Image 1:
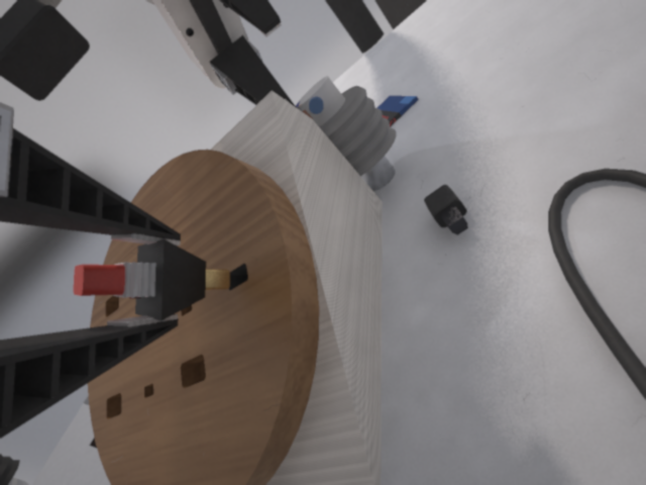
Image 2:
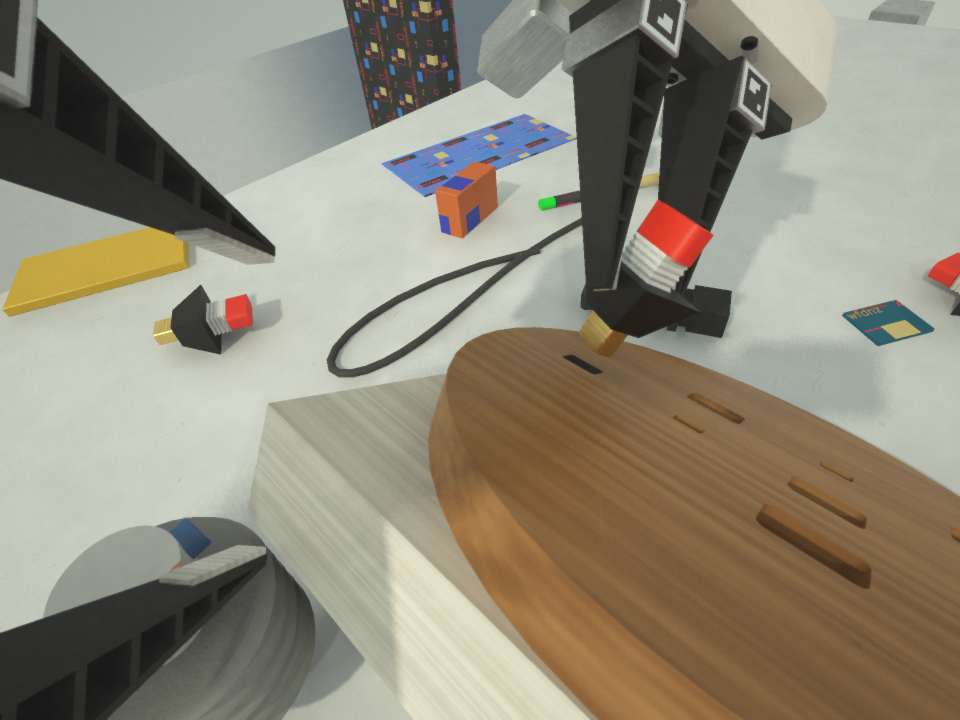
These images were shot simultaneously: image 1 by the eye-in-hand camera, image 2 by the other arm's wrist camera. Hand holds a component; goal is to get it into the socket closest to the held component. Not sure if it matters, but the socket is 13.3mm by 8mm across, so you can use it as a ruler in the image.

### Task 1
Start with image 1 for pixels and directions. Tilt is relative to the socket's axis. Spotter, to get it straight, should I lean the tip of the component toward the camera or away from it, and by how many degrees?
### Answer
Away from the camera, 10.2°
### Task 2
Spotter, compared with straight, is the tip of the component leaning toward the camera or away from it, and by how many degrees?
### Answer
Toward the camera, 10.2°
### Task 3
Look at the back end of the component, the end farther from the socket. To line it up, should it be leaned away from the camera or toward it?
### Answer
Toward it
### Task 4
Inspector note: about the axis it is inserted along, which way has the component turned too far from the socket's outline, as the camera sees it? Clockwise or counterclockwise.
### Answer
clockwise
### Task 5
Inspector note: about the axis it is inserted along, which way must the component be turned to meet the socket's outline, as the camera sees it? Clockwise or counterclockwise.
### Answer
counterclockwise
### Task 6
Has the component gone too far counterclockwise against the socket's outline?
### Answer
No
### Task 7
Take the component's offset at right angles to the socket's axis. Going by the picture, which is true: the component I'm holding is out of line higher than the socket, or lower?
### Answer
lower
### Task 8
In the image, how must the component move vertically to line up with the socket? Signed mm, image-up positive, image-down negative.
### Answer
+1.7 mm
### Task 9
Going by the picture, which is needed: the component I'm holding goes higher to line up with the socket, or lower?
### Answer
higher
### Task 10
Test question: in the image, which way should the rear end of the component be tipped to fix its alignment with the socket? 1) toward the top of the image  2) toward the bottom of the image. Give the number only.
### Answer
1
